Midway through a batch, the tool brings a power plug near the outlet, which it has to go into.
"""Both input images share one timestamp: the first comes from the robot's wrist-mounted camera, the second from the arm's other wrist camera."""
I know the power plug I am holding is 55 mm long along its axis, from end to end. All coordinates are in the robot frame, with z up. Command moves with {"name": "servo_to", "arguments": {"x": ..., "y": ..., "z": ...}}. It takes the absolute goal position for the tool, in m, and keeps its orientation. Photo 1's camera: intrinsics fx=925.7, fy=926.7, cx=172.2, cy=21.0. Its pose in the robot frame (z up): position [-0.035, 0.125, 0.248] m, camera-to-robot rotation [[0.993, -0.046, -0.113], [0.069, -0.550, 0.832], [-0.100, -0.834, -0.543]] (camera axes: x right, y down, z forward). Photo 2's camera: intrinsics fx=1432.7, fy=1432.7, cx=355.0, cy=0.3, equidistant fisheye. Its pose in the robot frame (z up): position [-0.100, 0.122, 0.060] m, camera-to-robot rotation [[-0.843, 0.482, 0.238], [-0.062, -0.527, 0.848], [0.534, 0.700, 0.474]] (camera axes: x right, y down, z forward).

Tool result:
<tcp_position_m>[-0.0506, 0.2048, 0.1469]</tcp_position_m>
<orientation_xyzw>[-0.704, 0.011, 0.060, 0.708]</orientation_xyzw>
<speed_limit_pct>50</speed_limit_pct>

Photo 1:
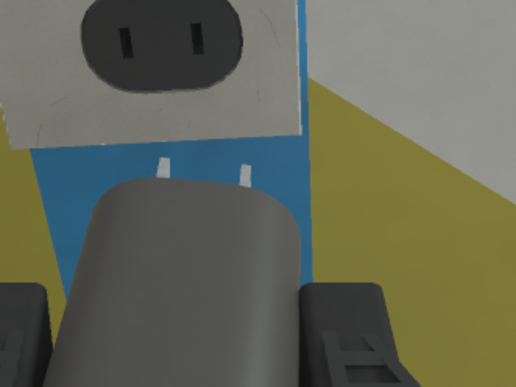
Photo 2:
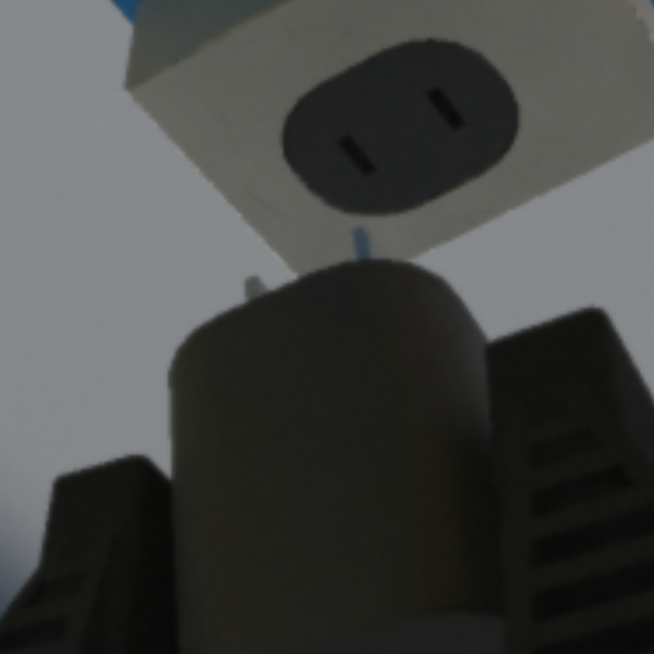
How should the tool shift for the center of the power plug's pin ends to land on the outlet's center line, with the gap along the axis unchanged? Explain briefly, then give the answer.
Now at [-0.0506, 0.2048, 0.1469]
Move by [-0.0074, -0.0002, 0.0079]
x: -0.0506 - 0.0074 = -0.0580
y: 0.2048 - 0.0002 = 0.2046
z: 0.1469 + 0.0079 = 0.1548
Answer: {"name": "servo_to", "arguments": {"x": -0.0580, "y": 0.2046, "z": 0.1548}}
